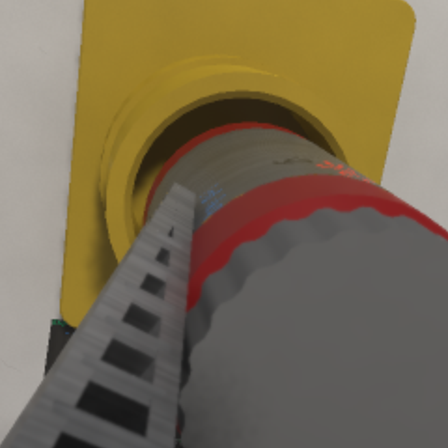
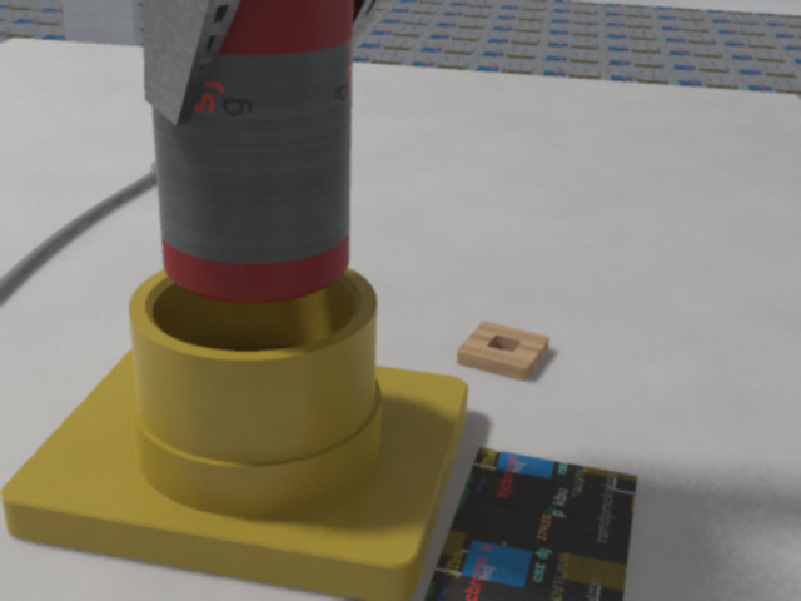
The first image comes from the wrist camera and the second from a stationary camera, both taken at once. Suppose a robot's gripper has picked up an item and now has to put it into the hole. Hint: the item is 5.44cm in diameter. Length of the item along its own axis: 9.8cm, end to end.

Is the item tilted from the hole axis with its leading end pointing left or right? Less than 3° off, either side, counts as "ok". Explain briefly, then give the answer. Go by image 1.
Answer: Leading end at (247, 227)
50 mm back along its center line: (288, 291)
If it were straight, that would be at (288, 290)
The difference has a component of 0.6 px right
At about 4.86 px/mm, that's 0.6 / 4.86 = 0.1 mm
Its rear end leans asin(0.1 / 50) = 0° that way
So: ok

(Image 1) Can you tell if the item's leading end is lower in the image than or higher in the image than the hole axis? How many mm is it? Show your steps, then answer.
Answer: Leading end at (247, 227), hole at (243, 211)
Gap along the axis ≈ 11.6 mm
Pushed straight in, it lands at (241, 216)
Its miss has a component of 4.4 px toward the bottom of the picture
Scale that way ≈ 3.54 px/mm
Offset = 4.4 / 3.54 = 1.2 mm
So: lower, 1.2 mm

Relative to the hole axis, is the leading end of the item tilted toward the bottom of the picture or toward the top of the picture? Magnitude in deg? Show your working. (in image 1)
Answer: Leading end at (247, 227)
50 mm back along its center line: (288, 291)
If it were straight, that would be at (288, 290)
The difference has a component of 0.6 px toward the bottom of the picture
At about 4.66 px/mm, that's 0.6 / 4.66 = 0.1 mm
Its rear end leans asin(0.1 / 50) = 0° that way
So: 0°
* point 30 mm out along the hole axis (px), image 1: (263, 241)
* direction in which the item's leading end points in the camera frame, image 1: [-0.23, -0.37, 0.90]
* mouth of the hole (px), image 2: (254, 299)
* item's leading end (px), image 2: (257, 265)
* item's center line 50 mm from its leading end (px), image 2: (252, 99)
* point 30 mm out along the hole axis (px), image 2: (251, 205)
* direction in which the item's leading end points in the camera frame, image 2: [-0.04, 0.90, 0.44]
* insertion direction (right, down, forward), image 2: [-0.03, 0.89, 0.45]
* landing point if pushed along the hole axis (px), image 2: (258, 300)
